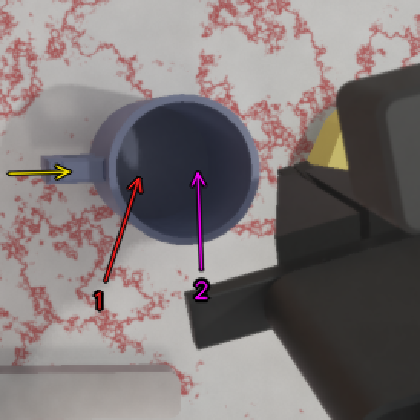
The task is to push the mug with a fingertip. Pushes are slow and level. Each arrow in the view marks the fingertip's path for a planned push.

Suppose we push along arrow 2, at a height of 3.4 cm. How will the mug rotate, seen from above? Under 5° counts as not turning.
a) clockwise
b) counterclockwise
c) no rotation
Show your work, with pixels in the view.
The push goes from (201, 269) to (197, 173).
In the view, it goes mostly up.
The center of mass is at (151, 165).
The push's line passes right of the center of mass.
Pushing up, right of the center of mass, turns it counterclockwise.
Answer: b
